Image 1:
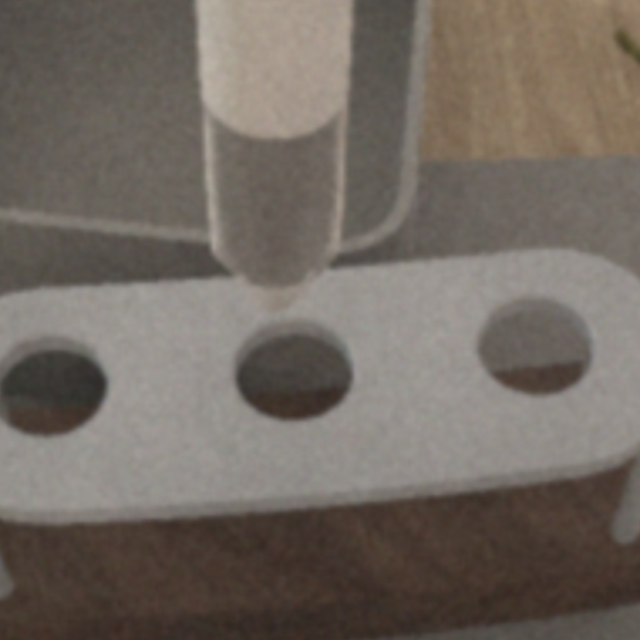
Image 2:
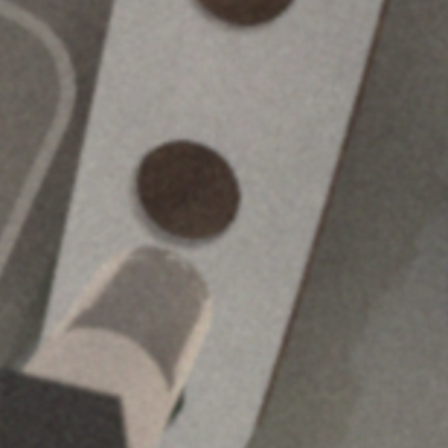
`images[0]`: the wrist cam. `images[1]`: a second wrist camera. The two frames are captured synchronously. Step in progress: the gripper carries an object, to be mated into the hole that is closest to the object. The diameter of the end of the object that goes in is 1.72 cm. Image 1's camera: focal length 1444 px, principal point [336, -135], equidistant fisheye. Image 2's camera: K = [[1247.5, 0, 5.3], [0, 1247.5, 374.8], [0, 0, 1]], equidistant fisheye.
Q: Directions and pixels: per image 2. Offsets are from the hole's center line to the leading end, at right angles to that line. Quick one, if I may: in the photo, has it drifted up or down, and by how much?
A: Down, 3.1 mm
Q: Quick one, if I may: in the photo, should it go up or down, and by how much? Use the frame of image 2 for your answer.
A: Up, 3.1 mm
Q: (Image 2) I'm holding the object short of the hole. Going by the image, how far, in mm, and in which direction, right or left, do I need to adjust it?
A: 3.6 mm, left
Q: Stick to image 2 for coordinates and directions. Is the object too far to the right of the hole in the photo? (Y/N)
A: Y
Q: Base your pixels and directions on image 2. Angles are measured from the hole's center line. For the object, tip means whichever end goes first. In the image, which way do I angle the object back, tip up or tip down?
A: Tip up
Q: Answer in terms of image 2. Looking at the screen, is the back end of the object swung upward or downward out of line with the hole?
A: upward
